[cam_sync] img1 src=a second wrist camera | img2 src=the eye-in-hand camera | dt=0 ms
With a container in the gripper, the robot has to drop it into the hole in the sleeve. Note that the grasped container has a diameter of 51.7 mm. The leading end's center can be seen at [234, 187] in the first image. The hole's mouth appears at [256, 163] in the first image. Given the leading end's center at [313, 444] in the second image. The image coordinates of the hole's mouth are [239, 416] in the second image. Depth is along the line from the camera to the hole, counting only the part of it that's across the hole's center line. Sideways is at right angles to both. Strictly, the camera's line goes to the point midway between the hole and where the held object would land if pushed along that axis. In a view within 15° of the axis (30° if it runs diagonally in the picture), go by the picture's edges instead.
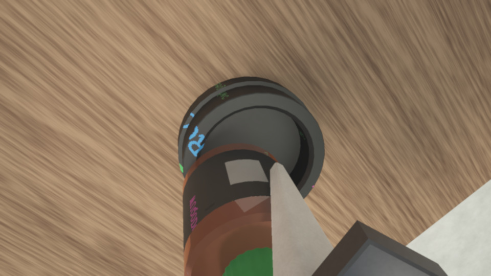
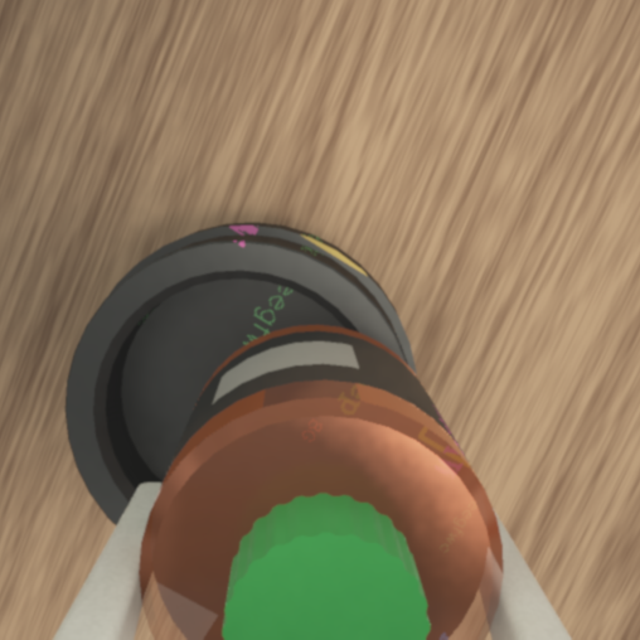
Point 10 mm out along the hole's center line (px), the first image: [261, 173]
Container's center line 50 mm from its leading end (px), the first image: [254, 262]
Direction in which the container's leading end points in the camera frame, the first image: [-0.18, -0.42, 0.89]
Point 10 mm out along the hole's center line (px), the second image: [233, 431]
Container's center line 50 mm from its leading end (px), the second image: [321, 559]
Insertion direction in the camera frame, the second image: [0.01, -0.16, 0.99]
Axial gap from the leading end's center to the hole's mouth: 1 mm
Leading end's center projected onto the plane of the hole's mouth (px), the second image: [314, 442]
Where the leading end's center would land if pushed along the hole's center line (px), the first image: [233, 185]
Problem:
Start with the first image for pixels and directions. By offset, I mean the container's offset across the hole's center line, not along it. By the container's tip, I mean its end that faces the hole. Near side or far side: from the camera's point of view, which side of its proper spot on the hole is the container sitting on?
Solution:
Far side
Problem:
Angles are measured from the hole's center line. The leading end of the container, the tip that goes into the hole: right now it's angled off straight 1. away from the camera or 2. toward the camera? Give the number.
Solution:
2
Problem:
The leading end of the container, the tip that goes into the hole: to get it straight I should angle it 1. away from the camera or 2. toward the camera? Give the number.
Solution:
1
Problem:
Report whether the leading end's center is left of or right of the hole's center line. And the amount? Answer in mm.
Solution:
Left, 15 mm
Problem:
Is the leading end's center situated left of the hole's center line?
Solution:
Yes
